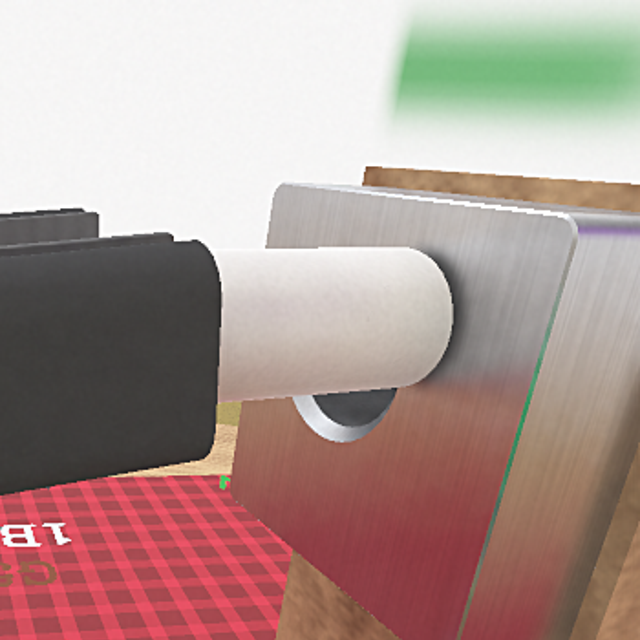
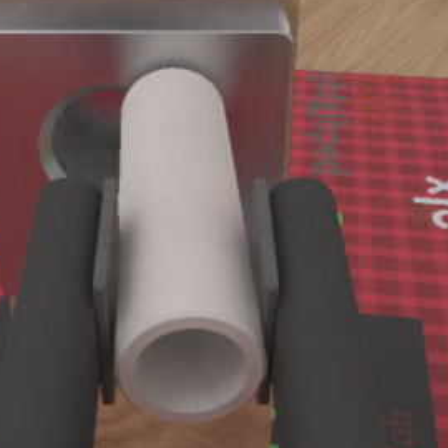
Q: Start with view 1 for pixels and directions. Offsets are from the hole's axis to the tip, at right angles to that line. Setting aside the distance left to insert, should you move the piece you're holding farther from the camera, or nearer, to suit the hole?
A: Farther
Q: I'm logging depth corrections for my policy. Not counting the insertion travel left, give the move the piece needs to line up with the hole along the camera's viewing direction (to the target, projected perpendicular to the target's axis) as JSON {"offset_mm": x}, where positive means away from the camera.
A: {"offset_mm": 12.6}
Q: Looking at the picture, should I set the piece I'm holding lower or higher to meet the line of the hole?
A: lower
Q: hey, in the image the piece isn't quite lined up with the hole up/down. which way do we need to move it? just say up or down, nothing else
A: down
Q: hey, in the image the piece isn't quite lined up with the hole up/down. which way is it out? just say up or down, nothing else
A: up
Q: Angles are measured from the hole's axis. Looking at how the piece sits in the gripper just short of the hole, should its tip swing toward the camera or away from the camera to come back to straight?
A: Its tip should swing 2.4° toward the camera.
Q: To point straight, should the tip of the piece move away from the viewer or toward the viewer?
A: toward
